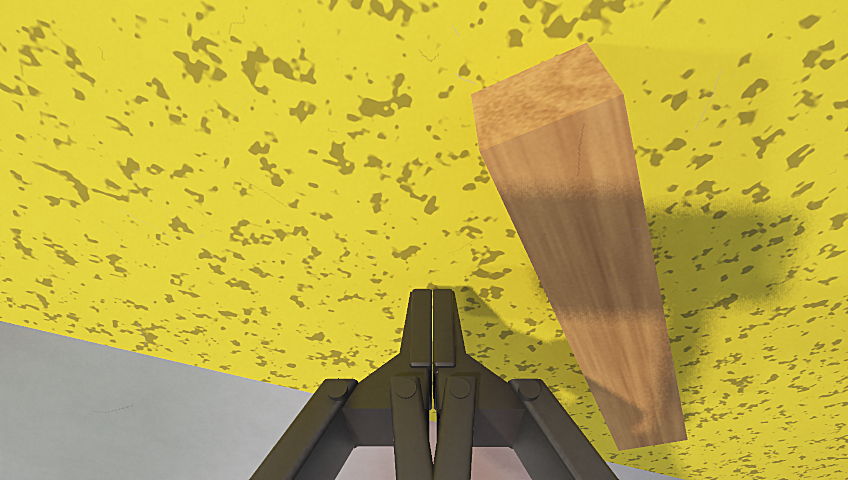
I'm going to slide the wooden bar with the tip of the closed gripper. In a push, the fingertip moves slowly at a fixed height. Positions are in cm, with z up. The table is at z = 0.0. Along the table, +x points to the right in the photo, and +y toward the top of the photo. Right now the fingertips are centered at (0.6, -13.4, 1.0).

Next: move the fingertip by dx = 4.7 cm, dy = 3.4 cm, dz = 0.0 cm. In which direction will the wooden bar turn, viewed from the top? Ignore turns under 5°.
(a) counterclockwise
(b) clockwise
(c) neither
b

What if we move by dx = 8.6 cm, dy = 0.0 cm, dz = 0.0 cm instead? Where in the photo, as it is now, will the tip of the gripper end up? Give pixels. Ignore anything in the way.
(732, 316)

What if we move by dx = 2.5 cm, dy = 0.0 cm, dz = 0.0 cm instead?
(518, 315)

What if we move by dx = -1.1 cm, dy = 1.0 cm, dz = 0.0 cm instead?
(392, 291)

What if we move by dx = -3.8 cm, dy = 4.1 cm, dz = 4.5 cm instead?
(181, 391)

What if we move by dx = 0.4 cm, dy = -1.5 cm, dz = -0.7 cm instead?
(443, 324)

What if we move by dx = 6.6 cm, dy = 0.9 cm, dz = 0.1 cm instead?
(676, 298)
